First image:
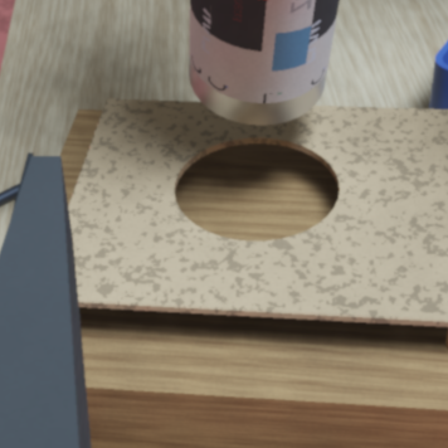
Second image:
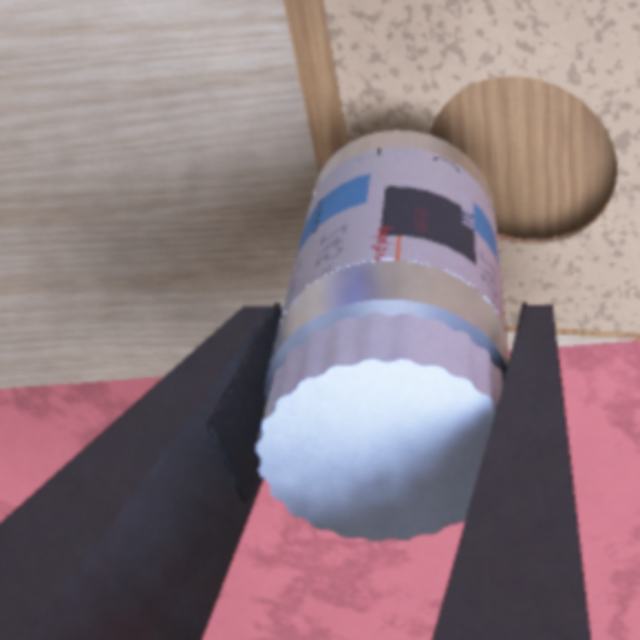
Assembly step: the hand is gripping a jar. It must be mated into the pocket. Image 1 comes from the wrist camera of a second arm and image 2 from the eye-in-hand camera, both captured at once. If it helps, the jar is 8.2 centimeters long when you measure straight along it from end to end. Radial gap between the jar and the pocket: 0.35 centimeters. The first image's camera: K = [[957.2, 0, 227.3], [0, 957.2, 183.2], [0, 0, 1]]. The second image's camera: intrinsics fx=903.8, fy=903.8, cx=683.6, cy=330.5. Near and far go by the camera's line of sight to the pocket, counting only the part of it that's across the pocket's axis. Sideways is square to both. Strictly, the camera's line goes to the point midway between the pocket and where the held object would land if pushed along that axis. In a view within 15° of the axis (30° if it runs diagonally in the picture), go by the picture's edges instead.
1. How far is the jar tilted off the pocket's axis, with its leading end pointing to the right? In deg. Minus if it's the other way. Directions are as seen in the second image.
-9

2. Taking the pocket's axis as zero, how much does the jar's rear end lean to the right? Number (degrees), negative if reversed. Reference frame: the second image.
+9

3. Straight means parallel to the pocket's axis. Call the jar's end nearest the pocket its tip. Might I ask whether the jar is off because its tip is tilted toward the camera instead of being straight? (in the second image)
No

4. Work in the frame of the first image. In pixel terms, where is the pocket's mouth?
(256, 186)

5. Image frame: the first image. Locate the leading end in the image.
(256, 79)

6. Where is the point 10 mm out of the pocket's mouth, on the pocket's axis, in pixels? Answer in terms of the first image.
(256, 156)

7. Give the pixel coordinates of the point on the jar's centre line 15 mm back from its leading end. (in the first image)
(260, 39)

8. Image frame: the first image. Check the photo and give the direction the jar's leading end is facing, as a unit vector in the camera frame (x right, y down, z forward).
[-0.04, 0.63, 0.78]

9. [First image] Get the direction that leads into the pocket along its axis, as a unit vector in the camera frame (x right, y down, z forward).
[0.03, 0.78, 0.62]

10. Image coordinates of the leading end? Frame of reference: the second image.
(406, 208)

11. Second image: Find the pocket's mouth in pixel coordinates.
(523, 165)

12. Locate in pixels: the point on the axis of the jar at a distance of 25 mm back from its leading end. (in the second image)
(402, 265)

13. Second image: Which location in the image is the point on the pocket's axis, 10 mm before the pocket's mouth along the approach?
(517, 187)

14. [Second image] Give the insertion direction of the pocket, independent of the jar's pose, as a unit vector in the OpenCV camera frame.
[0.00, -0.64, 0.77]

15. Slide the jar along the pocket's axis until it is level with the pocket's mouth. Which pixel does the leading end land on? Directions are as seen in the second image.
(425, 164)

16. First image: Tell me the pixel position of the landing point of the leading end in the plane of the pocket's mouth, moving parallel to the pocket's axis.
(257, 136)
